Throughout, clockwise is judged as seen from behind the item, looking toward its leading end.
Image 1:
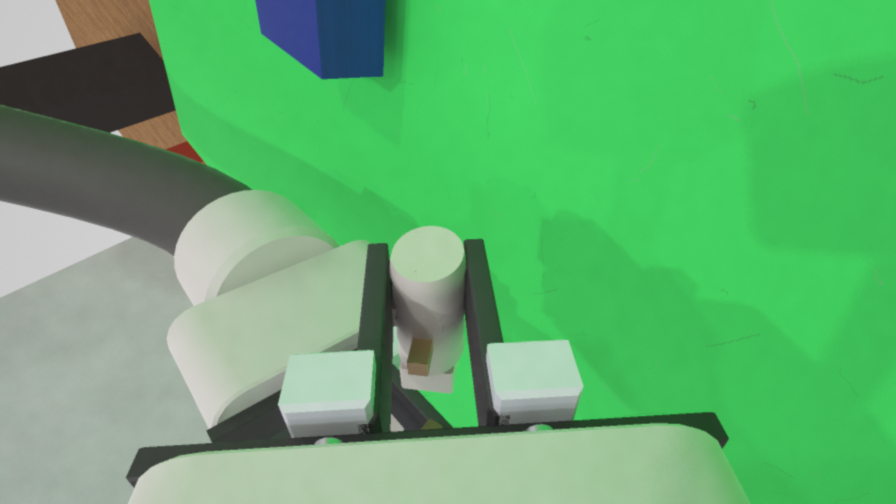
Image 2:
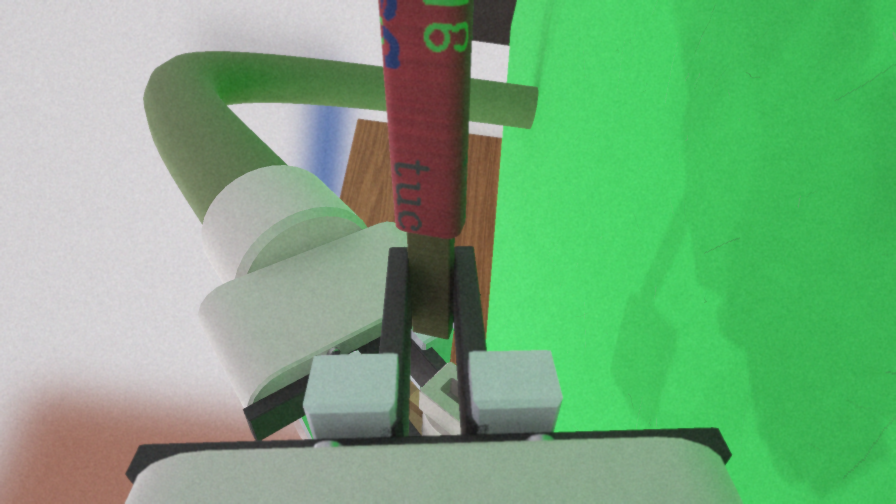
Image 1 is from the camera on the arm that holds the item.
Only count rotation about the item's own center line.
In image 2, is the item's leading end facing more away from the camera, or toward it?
toward
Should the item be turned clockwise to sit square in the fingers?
no
